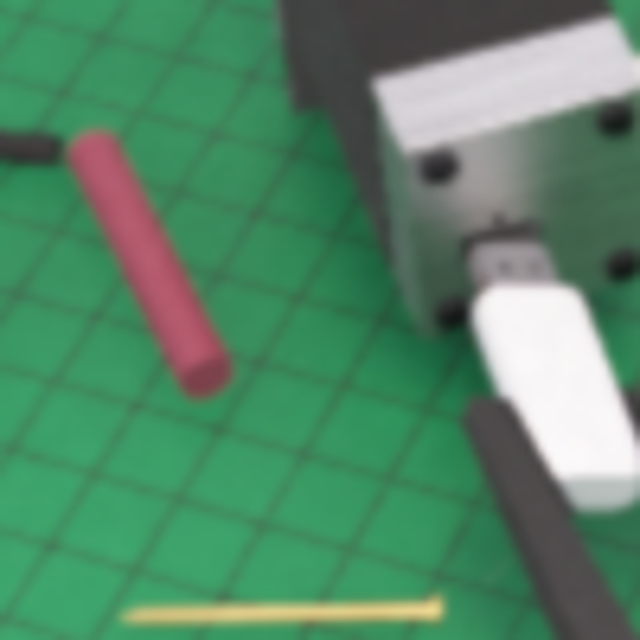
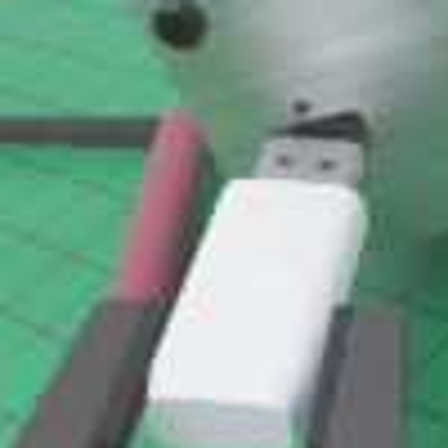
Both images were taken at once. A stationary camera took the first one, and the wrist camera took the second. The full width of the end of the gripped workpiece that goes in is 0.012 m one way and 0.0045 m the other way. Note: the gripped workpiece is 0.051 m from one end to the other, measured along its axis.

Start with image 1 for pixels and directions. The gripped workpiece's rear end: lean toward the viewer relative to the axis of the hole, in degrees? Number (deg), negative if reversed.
0
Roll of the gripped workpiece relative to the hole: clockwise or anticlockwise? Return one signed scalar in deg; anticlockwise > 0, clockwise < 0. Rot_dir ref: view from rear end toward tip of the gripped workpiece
-22
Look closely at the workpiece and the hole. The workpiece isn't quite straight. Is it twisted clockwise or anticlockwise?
clockwise
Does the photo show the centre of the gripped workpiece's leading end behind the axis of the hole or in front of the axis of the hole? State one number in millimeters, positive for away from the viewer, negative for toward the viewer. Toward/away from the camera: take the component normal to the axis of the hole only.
0.1
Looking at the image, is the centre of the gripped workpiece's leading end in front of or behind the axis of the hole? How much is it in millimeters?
behind, 0.1 mm
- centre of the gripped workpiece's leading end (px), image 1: [505, 252]
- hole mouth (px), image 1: [500, 240]
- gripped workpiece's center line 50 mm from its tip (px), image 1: [593, 486]
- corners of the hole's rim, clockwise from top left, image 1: [462, 240], [535, 219], [537, 240], [464, 260]
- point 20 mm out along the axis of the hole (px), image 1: [538, 327]
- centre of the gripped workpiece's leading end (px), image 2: [315, 152]
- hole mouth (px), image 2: [319, 140]
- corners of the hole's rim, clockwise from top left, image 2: [268, 137], [354, 112], [370, 143], [284, 167]
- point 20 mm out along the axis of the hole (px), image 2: [291, 230]
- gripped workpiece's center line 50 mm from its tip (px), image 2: [221, 421]
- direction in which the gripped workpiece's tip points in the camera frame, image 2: [0.10, -0.66, 0.74]
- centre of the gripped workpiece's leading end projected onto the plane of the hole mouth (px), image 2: [319, 140]
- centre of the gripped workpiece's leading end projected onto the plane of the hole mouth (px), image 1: [500, 240]
